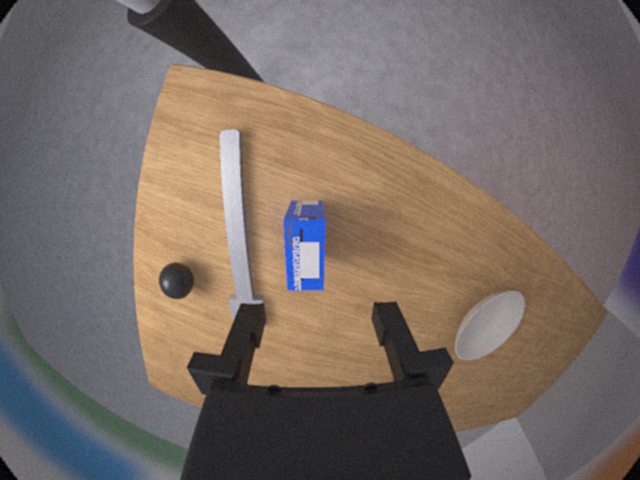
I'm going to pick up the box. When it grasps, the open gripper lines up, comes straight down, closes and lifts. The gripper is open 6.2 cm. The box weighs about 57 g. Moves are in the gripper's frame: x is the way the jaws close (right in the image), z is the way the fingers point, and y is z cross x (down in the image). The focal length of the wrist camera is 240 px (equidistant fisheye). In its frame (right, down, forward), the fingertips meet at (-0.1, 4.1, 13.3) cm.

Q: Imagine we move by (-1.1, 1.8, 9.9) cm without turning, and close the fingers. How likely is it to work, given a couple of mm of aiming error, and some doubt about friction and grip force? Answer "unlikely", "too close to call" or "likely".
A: too close to call

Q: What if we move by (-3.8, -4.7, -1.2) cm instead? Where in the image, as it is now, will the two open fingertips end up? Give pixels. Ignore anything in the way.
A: (178, 245) and (303, 245)

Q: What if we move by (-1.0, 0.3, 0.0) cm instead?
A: (249, 315) and (354, 315)

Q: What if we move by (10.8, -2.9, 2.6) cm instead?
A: (433, 245) and (498, 244)

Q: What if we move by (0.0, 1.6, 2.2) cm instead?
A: (273, 309) and (362, 308)
